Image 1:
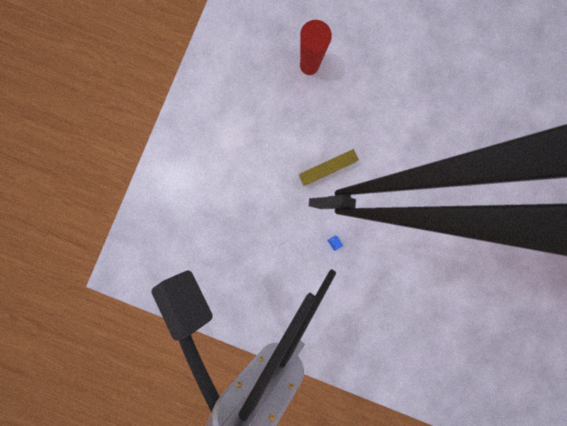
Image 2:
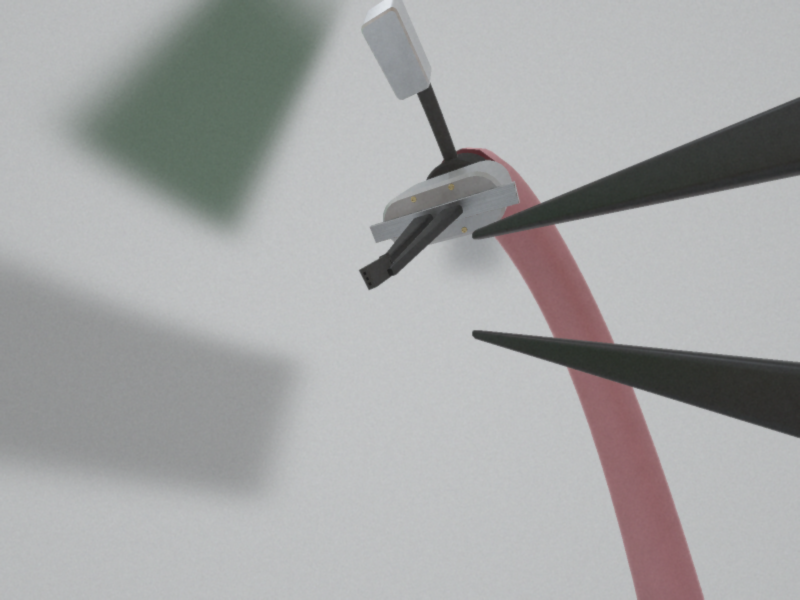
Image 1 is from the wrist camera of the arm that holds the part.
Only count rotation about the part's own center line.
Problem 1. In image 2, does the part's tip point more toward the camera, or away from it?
Toward
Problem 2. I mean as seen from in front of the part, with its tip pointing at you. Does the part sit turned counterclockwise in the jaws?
Yes
